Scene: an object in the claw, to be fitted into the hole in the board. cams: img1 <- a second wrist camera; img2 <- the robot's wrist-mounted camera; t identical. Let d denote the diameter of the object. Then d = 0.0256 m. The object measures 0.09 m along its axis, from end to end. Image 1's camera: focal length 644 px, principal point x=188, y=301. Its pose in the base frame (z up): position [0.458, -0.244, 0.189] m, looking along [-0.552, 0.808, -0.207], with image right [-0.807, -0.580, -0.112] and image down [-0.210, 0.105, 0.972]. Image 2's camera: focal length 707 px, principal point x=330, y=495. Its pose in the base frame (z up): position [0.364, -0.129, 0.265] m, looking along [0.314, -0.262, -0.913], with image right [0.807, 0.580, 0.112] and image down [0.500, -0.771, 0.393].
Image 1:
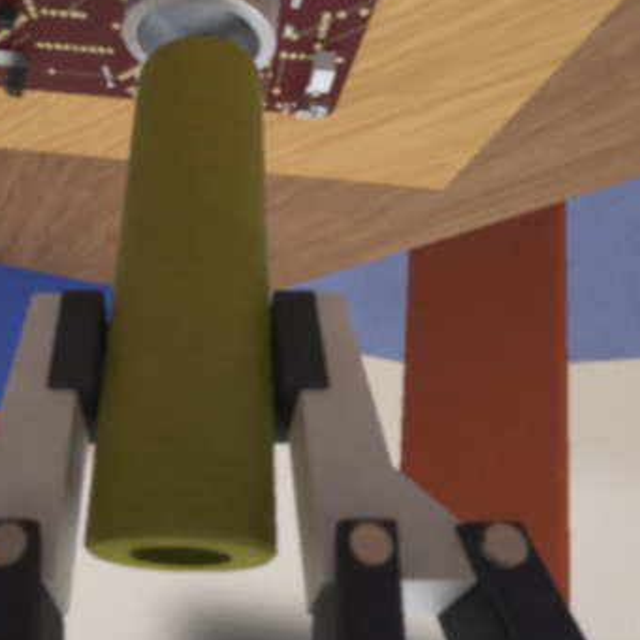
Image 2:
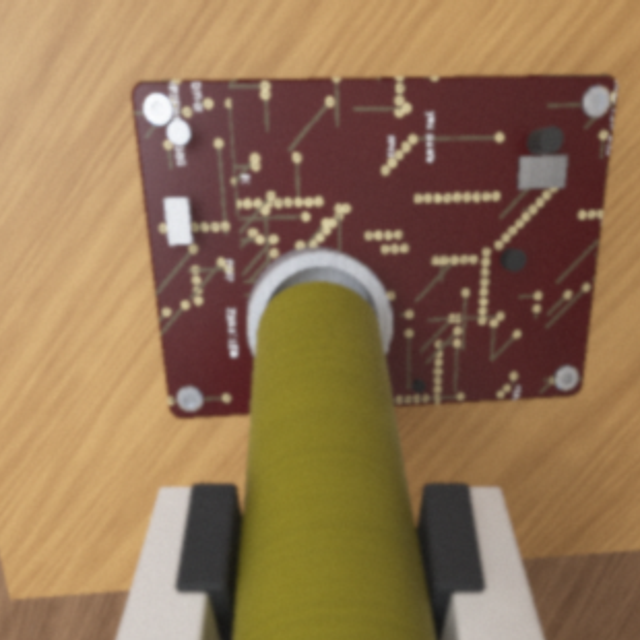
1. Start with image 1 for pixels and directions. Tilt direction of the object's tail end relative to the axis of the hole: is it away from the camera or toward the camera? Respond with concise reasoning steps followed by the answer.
If it were straight, the object would be seen about 60° from end-on
It's seen about 40° from end-on
Its tail end leans 60 - 40 = 20° toward the camera, so its tip points away from the camera
=> Toward
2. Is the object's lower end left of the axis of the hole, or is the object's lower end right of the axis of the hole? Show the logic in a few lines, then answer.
Tip at x=200, y=89, hole at x=198, y=43
Gap along the axis ≈ 10.7 mm
Pushed straight in, it lands at x=205, y=43
Its miss has a component of 7.4 px right
Scale that way ≈ 4.8 px/mm
Offset = 7.4 / 4.8 = 1.5 mm
=> Right
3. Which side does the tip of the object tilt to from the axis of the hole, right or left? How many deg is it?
Left, 3°
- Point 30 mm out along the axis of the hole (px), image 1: x=181, y=177
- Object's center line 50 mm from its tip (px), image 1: x=191, y=296
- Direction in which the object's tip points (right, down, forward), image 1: [0.04, -0.85, 0.52]
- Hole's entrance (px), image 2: x=320, y=328
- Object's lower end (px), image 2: x=318, y=339
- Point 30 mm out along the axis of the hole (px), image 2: x=337, y=357
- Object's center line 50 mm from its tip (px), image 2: x=327, y=507
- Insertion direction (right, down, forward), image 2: [-0.11, -0.39, 0.91]
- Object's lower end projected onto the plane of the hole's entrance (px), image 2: x=313, y=329
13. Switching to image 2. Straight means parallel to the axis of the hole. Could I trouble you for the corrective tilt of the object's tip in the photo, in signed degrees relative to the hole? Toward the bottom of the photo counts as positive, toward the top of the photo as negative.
+20°
